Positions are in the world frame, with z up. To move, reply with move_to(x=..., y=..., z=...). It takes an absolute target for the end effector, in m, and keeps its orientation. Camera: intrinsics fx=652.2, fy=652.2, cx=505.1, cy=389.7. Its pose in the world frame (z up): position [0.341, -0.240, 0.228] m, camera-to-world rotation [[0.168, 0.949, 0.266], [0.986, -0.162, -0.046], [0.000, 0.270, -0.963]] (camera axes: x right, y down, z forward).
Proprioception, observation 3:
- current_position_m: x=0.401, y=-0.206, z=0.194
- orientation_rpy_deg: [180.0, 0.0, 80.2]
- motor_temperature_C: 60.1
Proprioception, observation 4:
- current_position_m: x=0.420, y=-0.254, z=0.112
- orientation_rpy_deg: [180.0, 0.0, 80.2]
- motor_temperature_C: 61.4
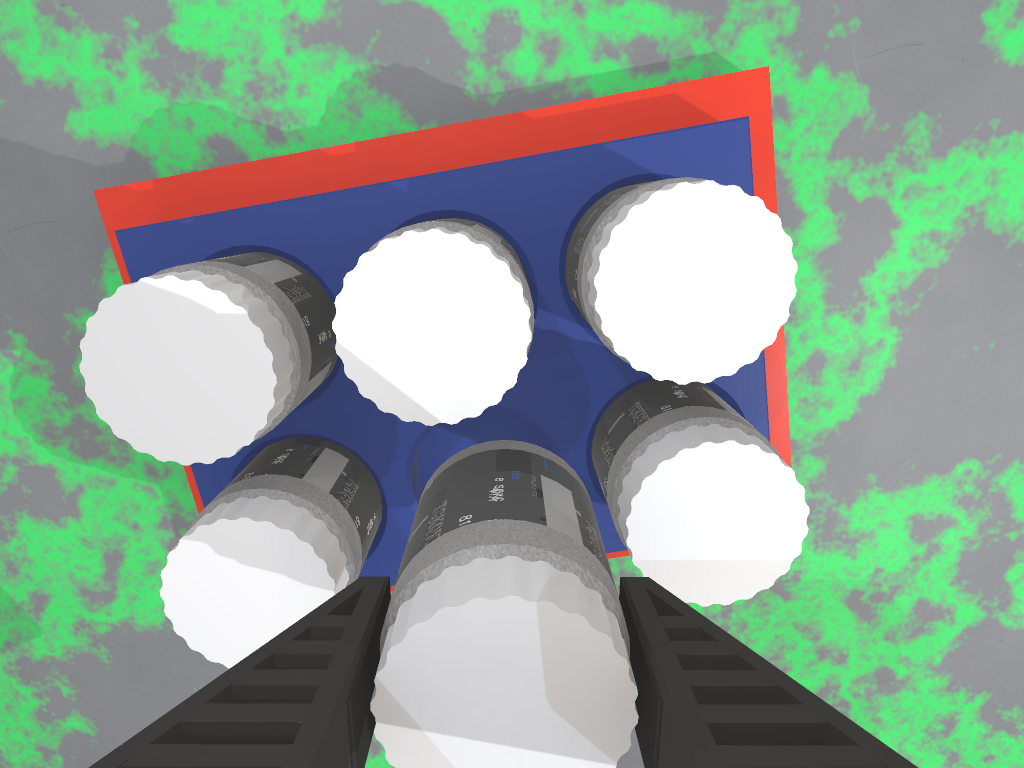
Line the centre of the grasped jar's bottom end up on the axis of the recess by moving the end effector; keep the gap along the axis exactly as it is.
move_to(x=0.423, y=-0.261, z=0.112)

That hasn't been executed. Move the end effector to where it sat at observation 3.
move_to(x=0.401, y=-0.206, z=0.194)

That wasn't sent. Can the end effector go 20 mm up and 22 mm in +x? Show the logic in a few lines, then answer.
Now at x=0.420, y=-0.254, z=0.112
Move by x=0.022, y=0.000, z=0.020
x: 0.420 + 0.022 = 0.442
y: -0.254 + 0.000 = -0.254
z: 0.112 + 0.020 = 0.132
So: move_to(x=0.442, y=-0.254, z=0.132)
